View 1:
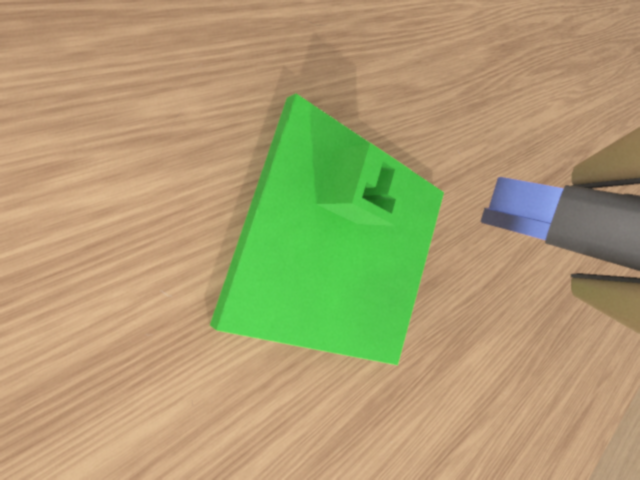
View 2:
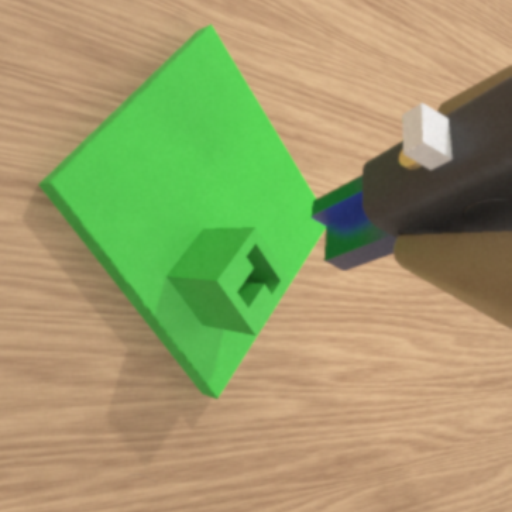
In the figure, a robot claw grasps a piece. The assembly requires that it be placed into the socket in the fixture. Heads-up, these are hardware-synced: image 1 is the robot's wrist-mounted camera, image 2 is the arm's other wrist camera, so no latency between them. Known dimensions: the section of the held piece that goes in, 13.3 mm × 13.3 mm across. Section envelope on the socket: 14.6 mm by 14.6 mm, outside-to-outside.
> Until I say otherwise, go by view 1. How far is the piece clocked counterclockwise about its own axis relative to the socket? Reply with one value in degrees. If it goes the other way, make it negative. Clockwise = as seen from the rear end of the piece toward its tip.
+19
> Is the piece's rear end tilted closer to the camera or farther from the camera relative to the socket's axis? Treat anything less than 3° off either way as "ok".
Farther
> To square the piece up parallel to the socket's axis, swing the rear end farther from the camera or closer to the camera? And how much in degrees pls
15° closer
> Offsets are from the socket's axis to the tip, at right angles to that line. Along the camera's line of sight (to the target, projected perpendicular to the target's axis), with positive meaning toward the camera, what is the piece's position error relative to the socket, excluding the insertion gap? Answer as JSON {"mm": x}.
{"mm": -14}
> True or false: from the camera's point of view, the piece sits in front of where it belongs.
False
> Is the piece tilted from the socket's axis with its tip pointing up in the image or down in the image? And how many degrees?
15° up
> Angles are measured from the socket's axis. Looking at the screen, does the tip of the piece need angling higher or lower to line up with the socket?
Lower
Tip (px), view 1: (493, 199)
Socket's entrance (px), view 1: (383, 185)
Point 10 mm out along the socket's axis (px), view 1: (406, 183)
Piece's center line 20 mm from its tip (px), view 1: (573, 217)
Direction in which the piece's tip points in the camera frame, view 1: [-0.75, -0.30, 0.59]
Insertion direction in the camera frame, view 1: [-0.57, -0.06, 0.82]
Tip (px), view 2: (334, 240)
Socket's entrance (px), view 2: (255, 280)
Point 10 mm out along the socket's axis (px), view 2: (287, 283)
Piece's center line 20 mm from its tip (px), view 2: (420, 203)
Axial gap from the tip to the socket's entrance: 30 mm
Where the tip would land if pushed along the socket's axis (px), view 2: (227, 240)
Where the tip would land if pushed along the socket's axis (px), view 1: (412, 201)
